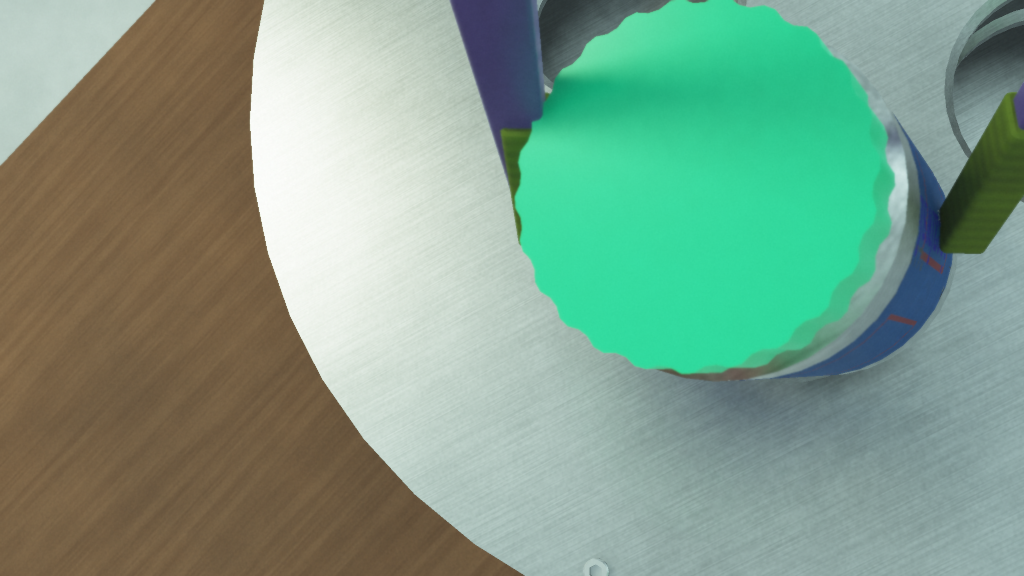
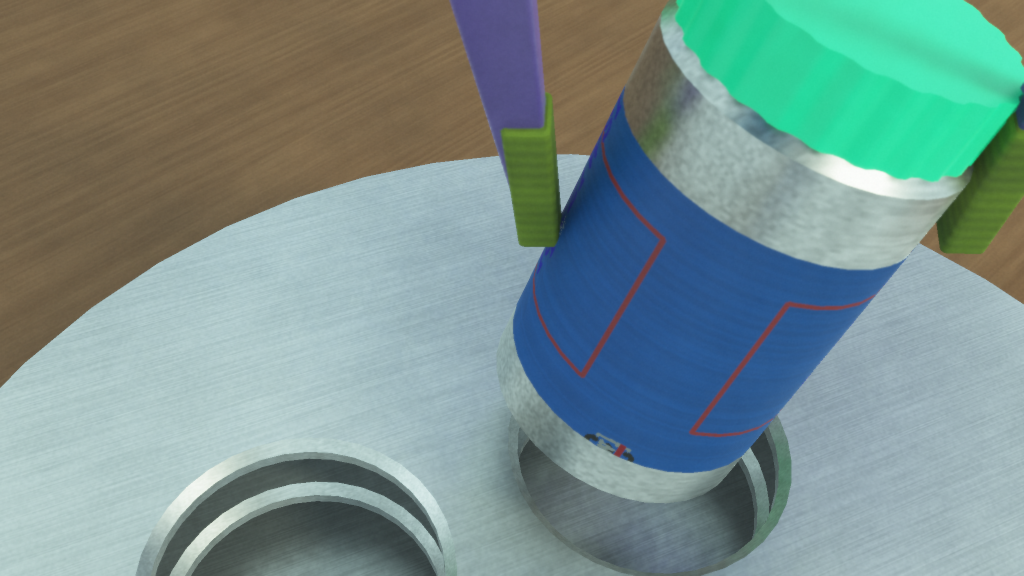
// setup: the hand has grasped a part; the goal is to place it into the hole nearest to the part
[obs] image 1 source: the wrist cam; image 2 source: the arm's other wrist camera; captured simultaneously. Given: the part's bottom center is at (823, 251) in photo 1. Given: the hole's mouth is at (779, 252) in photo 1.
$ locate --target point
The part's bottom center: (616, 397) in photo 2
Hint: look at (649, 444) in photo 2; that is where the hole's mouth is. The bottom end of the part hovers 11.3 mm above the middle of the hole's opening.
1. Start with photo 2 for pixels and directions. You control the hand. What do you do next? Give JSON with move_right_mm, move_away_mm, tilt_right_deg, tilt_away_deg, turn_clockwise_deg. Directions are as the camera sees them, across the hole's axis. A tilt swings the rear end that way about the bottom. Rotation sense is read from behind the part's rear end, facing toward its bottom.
{"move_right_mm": 8.7, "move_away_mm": -0.7, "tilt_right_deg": -13, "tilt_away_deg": -11, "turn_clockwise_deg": 0}
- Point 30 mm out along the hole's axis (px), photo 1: (784, 213)
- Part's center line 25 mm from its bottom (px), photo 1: (795, 237)
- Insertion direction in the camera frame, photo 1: [0.22, 0.21, 0.95]
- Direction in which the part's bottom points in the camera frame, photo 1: [0.48, 0.06, 0.88]
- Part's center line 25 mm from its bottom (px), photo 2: (673, 308)
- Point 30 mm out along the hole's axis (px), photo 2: (677, 354)
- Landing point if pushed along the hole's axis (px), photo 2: (608, 428)
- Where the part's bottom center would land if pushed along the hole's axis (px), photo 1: (819, 264)

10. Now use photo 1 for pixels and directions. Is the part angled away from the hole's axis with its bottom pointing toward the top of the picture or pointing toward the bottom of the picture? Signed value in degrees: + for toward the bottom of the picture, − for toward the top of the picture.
-7.2

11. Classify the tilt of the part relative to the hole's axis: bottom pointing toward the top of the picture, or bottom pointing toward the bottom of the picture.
Up
